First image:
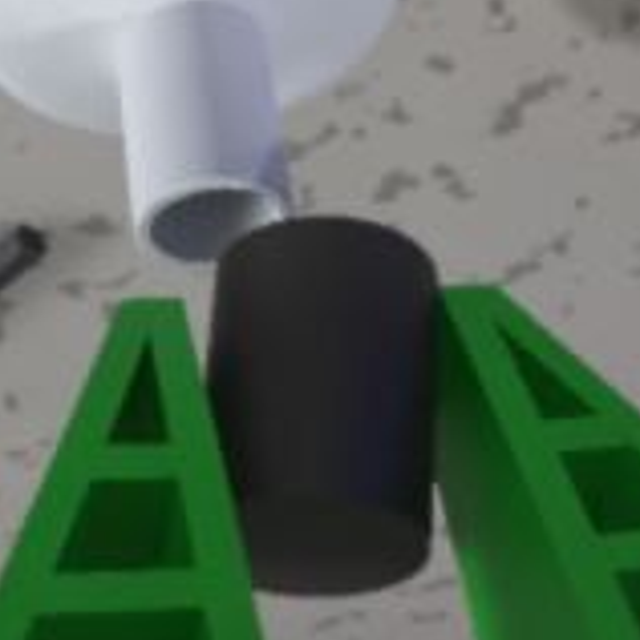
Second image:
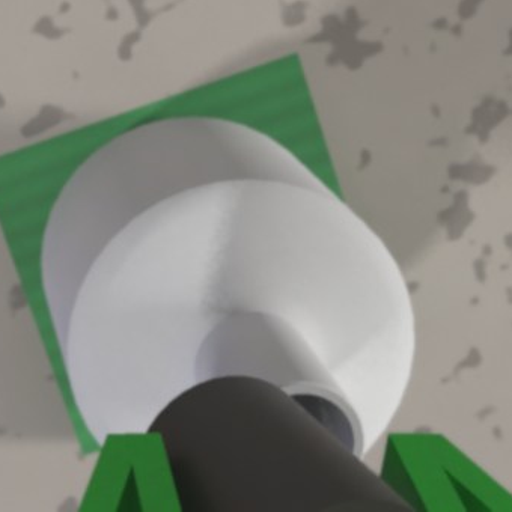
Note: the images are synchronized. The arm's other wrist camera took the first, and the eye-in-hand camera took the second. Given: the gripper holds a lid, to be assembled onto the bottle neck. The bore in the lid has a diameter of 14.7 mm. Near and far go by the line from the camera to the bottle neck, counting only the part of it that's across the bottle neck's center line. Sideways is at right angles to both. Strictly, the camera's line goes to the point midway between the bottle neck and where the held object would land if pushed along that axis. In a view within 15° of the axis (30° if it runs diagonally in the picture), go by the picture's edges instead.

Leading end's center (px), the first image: [326, 278]
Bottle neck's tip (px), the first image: [215, 226]
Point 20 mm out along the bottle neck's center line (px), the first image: [242, 445]
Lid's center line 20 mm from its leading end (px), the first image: [311, 500]
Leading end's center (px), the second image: [223, 464]
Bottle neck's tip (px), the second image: [299, 444]
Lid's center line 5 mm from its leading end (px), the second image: [246, 489]
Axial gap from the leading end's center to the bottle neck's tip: 5.0 mm
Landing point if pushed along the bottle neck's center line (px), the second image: [212, 440]
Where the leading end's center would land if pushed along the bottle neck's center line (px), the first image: [318, 227]
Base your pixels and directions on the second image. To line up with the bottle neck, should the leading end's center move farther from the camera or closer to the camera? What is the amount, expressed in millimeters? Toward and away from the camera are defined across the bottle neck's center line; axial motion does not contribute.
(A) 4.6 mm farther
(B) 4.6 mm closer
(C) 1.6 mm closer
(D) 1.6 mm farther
A
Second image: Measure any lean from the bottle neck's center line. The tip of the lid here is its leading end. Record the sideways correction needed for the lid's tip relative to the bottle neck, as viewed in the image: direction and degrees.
Right, 10°
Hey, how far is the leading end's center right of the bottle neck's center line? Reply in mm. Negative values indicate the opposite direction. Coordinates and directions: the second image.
-7.3
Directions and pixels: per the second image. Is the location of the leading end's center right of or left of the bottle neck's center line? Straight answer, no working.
Left
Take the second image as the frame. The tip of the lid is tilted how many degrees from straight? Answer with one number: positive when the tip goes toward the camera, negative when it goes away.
+5°
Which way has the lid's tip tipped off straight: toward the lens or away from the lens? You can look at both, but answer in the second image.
Toward the lens, by 5°.
